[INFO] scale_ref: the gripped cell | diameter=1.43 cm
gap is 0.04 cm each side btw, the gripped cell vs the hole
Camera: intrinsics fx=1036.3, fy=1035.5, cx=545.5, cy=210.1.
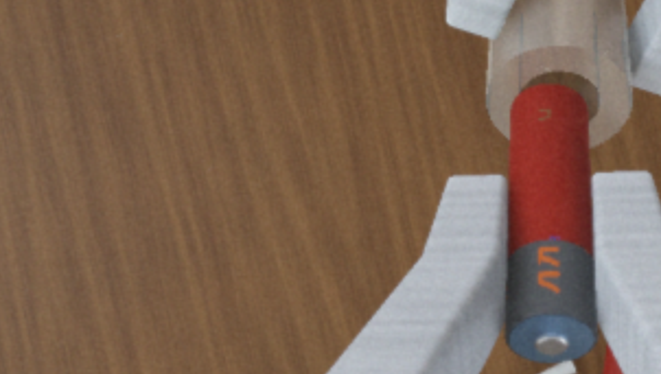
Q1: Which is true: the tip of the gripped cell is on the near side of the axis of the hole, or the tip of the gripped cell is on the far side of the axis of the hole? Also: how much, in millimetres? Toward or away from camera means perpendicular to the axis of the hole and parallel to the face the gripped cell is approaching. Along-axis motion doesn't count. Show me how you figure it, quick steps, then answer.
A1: Tip at x=549, y=111, hole at x=559, y=102
Gap along the axis ≈ 0.2 mm
Pushed straight in, it lands at x=549, y=110
Its miss has a component of 7.6 px to the far side
Scale that way ≈ 4.01 px/mm
Offset = 7.6 / 4.01 = 1.9 mm
Answer: 1.9 mm to the far side
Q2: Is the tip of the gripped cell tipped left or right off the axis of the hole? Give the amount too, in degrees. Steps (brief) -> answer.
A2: Tip at x=549, y=111
50 mm back along its center line: x=551, y=339
If it were straight, that would be at x=549, y=337
The difference has a component of 2.6 px right
At about 6.57 px/mm, that's 2.6 / 6.57 = 0.4 mm
Its tail end leans asin(0.4 / 50) = 0° that way
Answer: 0 degrees
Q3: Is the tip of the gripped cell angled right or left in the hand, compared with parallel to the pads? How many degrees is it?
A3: 0 degrees
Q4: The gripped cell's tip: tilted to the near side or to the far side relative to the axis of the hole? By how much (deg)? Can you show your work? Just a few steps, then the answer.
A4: If it were straight, the gripped cell would be seen about 43° from end-on
It's seen about 44° from end-on
Its tail end leans 44 - 43 = 1° to the far side, so its tip points to the near side
Answer: 1 degree to the near side
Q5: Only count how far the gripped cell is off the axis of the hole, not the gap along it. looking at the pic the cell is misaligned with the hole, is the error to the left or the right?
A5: to the left
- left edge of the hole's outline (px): x=518, y=102
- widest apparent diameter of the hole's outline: 82 px
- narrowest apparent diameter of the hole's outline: 60 px
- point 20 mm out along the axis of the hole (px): x=559, y=182
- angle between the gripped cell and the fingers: 16 degrees
